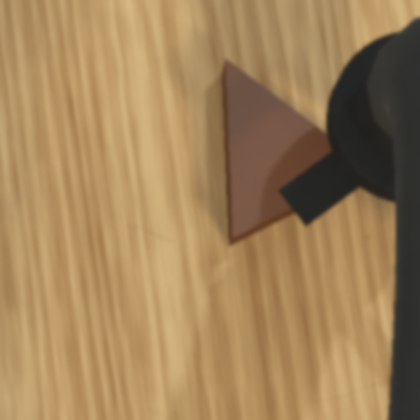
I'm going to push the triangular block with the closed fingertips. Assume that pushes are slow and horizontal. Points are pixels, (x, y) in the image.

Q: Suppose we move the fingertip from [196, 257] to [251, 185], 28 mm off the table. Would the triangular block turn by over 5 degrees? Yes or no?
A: Yes
